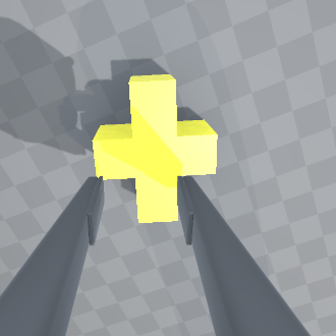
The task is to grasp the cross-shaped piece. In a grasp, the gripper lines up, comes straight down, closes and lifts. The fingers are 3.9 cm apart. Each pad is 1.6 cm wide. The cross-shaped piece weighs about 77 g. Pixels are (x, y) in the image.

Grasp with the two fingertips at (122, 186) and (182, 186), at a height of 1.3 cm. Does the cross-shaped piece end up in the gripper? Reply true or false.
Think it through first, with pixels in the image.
Way in: clear.
The fingers overlap it by 1.5 cm from their tips.
Width at the pads: 2.3 cm
Once gripped, the pads press on it head-on.
Weight: about 77 g
Center of mass: (154, 147), 2.8 cm horizontally from the middle of where it's gripped
The pads can hold that.
Answer: true
